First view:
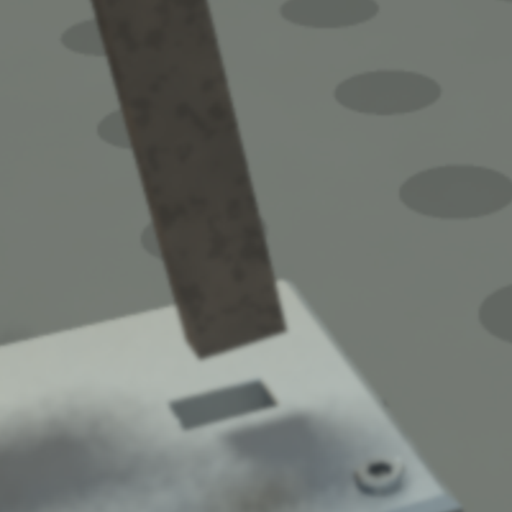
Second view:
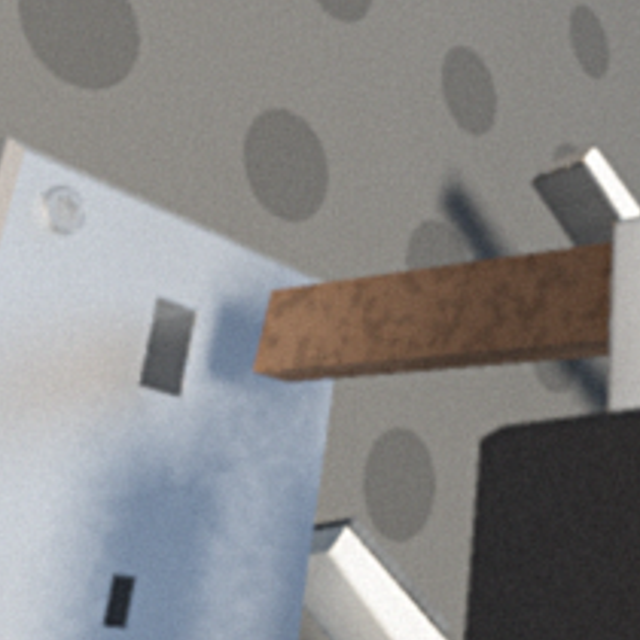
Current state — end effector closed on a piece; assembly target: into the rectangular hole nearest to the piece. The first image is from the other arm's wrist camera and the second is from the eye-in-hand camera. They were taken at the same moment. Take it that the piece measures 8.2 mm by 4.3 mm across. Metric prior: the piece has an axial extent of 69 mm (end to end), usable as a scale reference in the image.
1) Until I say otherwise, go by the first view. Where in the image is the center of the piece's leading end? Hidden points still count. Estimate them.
(236, 336)
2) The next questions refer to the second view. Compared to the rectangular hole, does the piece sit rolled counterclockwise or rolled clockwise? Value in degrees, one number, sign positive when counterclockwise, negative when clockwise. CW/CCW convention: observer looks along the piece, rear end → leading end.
0
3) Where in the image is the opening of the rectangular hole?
(170, 347)
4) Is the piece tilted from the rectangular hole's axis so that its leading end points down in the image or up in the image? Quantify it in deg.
Up, 3 degrees
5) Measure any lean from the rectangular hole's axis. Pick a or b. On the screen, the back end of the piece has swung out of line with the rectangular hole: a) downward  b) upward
a
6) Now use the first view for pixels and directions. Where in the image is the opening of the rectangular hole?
(223, 403)
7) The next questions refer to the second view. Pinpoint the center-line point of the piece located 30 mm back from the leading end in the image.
(516, 309)
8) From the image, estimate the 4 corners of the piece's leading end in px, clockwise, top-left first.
(271, 289), (304, 302), (287, 383), (252, 372)
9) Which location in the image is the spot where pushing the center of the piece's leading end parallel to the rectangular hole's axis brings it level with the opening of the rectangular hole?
(206, 349)
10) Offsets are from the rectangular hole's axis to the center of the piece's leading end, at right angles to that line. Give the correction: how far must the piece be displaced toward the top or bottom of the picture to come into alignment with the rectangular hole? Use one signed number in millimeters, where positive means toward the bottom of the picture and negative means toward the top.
-0.9 mm
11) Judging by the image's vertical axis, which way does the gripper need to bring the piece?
Up
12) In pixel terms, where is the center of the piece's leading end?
(279, 336)
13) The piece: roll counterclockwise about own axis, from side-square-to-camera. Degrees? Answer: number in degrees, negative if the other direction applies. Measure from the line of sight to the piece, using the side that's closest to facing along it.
-21
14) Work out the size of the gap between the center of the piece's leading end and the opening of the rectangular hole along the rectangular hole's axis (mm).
9.8 mm
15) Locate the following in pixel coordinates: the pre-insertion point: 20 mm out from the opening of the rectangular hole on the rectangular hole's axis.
(328, 317)
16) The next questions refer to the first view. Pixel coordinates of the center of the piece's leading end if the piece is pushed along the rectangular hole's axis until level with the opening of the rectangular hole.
(248, 424)
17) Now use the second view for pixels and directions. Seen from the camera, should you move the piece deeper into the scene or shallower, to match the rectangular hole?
Shallower
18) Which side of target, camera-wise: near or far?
Far.
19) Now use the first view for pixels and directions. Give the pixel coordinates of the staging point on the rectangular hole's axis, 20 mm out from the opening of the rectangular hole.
(198, 219)
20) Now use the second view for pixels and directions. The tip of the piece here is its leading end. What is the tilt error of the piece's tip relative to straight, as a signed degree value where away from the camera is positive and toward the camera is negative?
+6°
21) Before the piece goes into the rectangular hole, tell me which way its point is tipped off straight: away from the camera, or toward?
Away
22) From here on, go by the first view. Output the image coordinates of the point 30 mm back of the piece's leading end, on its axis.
(155, 24)
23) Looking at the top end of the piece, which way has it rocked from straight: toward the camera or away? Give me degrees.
Away from the camera, 3°
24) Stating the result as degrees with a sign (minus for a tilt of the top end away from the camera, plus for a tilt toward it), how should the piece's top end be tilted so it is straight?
+3°
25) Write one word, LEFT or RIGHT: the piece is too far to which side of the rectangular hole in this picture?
RIGHT
